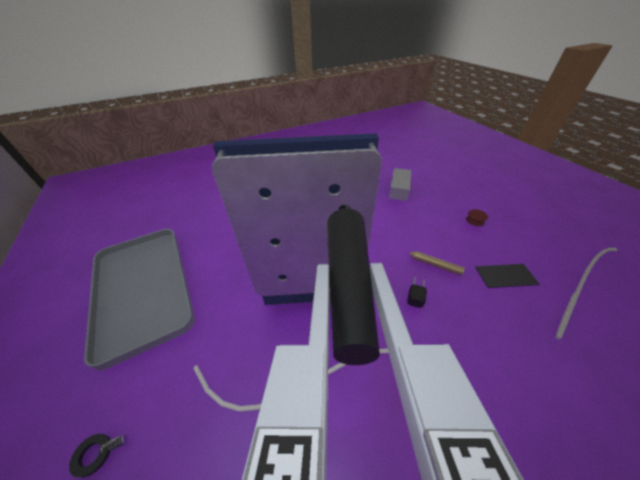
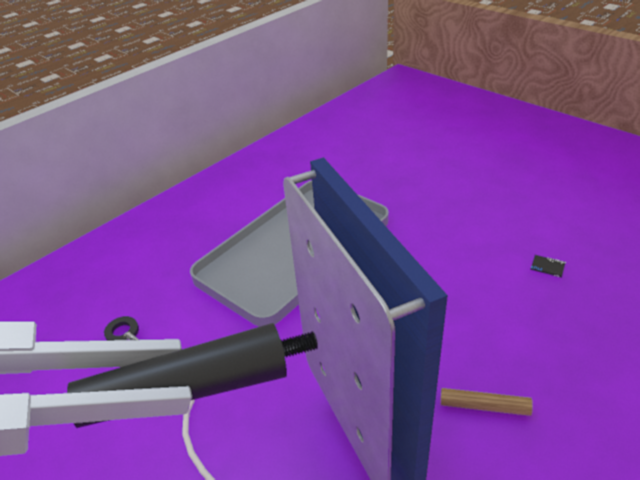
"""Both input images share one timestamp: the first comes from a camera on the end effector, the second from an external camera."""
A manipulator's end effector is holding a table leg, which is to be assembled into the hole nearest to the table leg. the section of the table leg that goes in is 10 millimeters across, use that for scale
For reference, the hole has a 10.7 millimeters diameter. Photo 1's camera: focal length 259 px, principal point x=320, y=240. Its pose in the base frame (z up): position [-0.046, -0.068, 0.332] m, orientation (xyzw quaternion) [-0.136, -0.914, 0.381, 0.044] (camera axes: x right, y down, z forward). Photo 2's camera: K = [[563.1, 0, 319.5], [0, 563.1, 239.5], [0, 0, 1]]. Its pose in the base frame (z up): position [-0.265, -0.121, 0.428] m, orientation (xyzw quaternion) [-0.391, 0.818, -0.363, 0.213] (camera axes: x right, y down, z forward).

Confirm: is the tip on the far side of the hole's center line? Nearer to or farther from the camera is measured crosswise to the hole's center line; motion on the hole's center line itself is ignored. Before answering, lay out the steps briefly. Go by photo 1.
Photo 1: tip at x=344, y=209, hole at x=334, y=189
Photo 2: tip at x=315, y=340, hole at x=355, y=313
Let g be the gap along the axis, d the offset away from photo 1's camera, and s the offset to the right in photo 1
s ≈ 4.8 mm
In photo 1 it looks 16.7 mm out along the axis: 0.57 g + 0.82 d - 0.02 s = 16.7
In photo 2 it looks 23.8 mm out along the axis: 0.96 g + 0.19 d - 0.22 s = 23.8
Solving: g = 25.3 mm, d = 2.9 mm
Answer: yes

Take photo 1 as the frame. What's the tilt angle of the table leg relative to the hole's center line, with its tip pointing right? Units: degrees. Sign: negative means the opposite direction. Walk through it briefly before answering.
Tip at x=344, y=209
50 mm back along its center line: x=348, y=253
If it were straight, that would be at x=354, y=256
The difference has a component of 5.4 px left
At about 1.55 px/mm, that's 5.4 / 1.55 = 3.5 mm
Its rear end leans asin(3.5 / 50) = 4° that way, so its tip points right
Answer: 4

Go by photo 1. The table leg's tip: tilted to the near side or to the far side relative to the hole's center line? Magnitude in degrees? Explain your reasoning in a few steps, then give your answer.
If it were straight, the table leg would be seen about 39° from end-on
It's seen about 34° from end-on
Its rear end leans 39 - 34 = 5° to the near side, so its tip points to the far side
Answer: far side, 5°
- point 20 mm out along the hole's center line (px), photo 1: x=337, y=203
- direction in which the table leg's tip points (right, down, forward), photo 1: [0.02, -0.65, 0.76]
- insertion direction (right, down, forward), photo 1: [-0.06, -0.70, 0.71]
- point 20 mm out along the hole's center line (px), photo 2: x=320, y=326
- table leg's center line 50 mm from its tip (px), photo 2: x=218, y=366
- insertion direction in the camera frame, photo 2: [0.91, -0.31, 0.28]
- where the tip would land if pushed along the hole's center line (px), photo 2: x=359, y=322
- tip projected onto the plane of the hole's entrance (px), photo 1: x=340, y=191

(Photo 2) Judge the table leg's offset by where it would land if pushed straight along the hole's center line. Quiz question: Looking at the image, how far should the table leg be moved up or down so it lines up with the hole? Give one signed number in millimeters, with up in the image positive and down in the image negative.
+5.3 mm

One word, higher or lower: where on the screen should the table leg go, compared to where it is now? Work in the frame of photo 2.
higher
